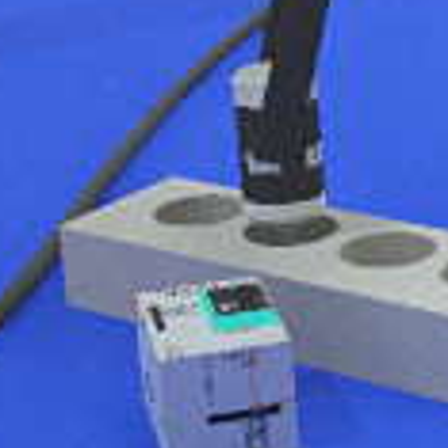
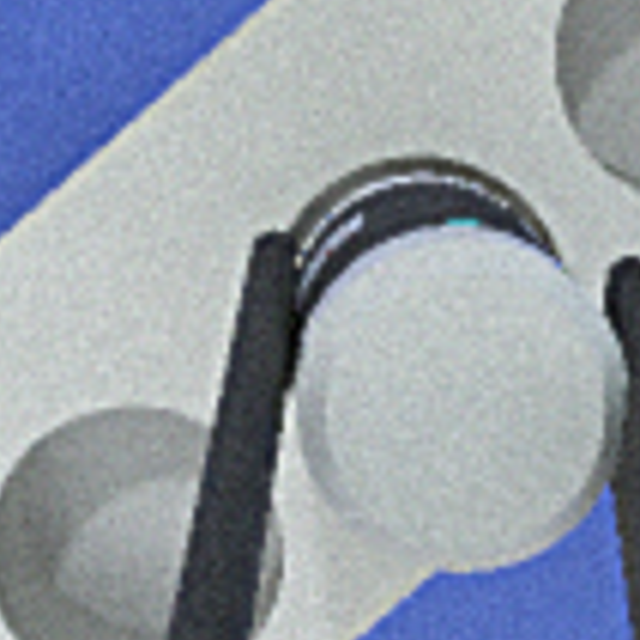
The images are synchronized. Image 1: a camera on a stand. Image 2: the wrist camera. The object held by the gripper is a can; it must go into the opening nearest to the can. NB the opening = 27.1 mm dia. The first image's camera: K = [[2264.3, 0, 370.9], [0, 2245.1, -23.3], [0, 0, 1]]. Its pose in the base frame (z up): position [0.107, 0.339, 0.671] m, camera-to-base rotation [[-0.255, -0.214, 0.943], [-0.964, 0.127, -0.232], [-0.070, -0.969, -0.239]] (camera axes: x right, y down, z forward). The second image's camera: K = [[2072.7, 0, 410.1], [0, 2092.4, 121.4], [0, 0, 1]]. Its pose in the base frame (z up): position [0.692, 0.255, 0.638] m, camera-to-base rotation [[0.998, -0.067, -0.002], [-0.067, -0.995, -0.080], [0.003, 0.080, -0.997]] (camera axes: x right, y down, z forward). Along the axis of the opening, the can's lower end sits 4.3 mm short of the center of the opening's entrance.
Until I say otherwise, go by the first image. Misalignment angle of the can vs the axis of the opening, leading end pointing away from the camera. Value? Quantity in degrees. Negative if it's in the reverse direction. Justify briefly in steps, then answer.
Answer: If it were straight, the can would be seen about 70° from end-on
It's seen about 74° from end-on
Its back end leans 74 - 70 = 4° farther from the camera, so its leading end points closer to the camera
So: -4
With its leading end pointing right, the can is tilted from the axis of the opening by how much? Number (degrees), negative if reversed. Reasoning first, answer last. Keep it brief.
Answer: Leading end at x=285, y=215
10 mm back along its center line: x=282, y=180
If it were straight, that would be at x=282, y=181
The difference has a component of 0.0 px left
At about 3.62 px/mm, that's 0.0 / 3.62 = 0.0 mm
Its back end leans asin(0.0 / 10) = 0° that way
So: 0
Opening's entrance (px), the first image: x=290, y=229
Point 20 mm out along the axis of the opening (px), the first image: x=285, y=161
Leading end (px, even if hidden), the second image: x=419, y=303
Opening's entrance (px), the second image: x=418, y=307
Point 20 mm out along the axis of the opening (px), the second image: x=419, y=349
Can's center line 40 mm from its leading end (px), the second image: x=463, y=406
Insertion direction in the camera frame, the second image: [0.00, -0.08, 1.00]
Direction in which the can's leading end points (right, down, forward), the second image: [-0.07, -0.09, 0.99]
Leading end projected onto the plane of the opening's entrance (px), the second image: x=419, y=295
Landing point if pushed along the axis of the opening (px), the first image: x=286, y=229
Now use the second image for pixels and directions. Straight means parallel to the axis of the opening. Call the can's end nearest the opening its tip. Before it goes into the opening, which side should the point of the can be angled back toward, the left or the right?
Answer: It should be angled back toward the right.
